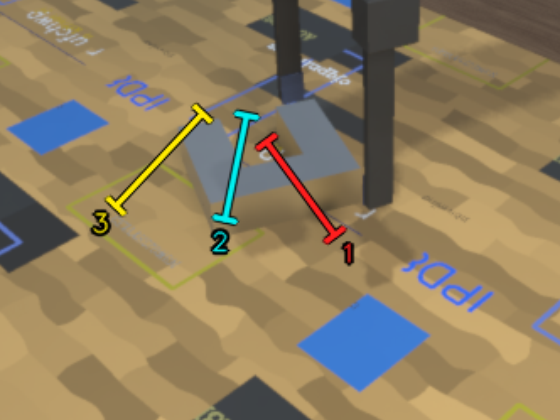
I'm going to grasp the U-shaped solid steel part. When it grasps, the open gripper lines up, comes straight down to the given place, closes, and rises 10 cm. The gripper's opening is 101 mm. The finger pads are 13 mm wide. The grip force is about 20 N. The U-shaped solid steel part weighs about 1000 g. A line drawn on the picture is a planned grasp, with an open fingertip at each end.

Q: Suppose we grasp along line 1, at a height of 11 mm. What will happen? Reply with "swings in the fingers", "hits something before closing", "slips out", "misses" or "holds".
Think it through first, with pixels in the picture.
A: Open fingertips: (266, 141) and (334, 235)
Way in: clear.
The fingers overlap it by 14 mm from their tips.
Width at the pads: 26 mm
Once gripped, the pads press on it head-on.
Weight: about 1000 g
Center of mass: (270, 168), 25 mm horizontally from the middle of where it's gripped
The pads can hold that.
Answer: holds
